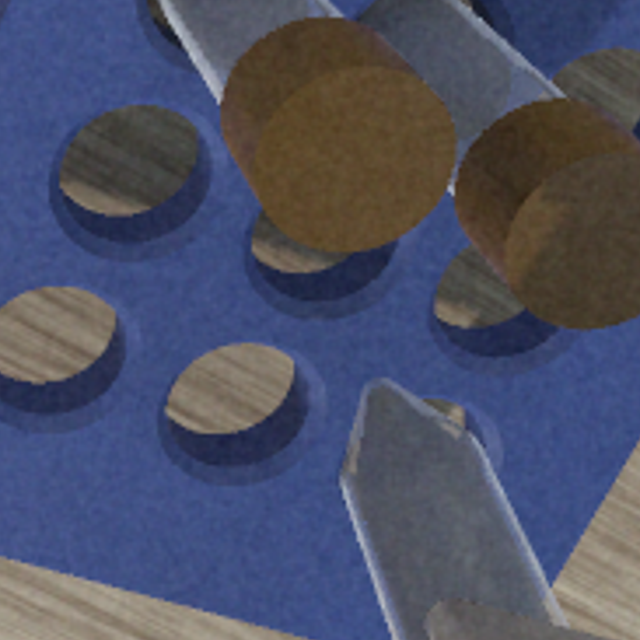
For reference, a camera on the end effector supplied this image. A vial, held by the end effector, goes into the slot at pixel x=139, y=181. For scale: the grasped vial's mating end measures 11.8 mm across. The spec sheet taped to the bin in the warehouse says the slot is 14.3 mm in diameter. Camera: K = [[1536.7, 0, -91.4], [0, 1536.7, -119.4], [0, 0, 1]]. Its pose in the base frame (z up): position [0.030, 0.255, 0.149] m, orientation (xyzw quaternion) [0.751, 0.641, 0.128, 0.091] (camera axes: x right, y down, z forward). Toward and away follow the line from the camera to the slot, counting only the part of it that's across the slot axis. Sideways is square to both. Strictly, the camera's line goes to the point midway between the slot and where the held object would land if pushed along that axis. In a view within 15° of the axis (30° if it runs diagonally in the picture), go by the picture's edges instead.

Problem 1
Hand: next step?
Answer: Swing the vial's back end 6° right, pivoting on its tip. Move the vial 10.3 mm left and 22.7 mm towards the camera. Then slide it straight in.
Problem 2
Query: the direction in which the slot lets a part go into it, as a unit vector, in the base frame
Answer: [0.00, 0.00, -1.00]
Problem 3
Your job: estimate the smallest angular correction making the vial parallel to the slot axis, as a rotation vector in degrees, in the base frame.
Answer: [-6, -1, 0]
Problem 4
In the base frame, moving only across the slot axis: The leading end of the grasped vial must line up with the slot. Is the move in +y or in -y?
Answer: -y
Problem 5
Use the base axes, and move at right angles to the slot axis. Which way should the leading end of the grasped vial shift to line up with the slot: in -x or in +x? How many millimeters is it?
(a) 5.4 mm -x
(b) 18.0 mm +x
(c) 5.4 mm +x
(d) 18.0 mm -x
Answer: d
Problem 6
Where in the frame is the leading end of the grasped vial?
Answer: (379, 391)
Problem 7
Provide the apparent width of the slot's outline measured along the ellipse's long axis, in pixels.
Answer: 156 px
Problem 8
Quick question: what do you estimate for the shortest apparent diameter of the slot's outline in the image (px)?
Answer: 136 px
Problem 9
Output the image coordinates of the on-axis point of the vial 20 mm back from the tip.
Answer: (449, 560)
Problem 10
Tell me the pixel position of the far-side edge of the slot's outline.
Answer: (171, 240)
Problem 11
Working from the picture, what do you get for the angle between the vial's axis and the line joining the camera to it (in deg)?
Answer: 40°
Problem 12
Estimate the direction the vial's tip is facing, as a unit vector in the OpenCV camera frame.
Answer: [0.03, -0.33, 0.95]
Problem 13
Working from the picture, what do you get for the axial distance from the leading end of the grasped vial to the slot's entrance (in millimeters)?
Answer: 11.5 mm
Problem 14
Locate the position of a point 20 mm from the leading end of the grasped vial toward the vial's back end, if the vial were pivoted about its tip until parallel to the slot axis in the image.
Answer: (476, 554)
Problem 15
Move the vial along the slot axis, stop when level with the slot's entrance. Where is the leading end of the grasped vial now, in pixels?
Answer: (335, 317)
